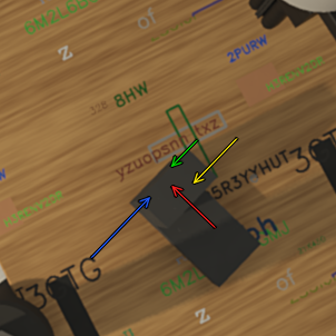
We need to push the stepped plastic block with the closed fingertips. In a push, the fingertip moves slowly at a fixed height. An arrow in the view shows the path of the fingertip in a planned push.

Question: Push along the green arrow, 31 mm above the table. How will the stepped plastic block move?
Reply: It slides, and turns counterclockwise by about 20° (seen from above).
